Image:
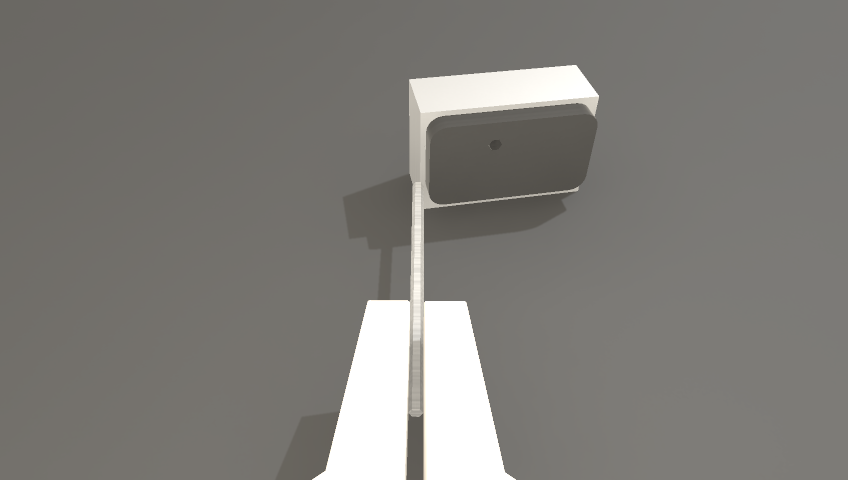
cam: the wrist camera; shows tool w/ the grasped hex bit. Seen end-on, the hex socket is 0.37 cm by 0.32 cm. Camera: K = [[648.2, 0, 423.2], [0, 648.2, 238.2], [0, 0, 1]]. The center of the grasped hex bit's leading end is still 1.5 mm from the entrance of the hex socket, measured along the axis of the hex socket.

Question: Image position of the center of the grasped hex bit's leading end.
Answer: (418, 185)
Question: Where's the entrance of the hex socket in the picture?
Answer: (495, 145)
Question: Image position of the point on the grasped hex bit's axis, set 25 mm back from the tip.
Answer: (417, 249)
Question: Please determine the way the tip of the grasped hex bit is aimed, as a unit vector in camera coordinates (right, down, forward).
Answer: [0.00, -0.69, 0.73]
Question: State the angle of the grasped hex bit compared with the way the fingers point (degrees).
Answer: 21
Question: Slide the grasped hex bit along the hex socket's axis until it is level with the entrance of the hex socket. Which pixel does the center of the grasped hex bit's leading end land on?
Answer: (417, 182)
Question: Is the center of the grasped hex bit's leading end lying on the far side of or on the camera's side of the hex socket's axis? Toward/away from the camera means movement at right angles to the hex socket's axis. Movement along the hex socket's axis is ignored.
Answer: far side
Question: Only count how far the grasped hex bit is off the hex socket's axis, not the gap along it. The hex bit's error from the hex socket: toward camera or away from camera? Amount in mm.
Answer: Away from camera, 2.3 mm.
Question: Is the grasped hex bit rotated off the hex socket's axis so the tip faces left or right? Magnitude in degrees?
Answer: 10 degrees right
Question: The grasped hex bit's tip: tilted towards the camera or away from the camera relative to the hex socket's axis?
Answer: away
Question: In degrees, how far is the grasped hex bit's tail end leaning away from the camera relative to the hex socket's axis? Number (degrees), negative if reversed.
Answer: -3
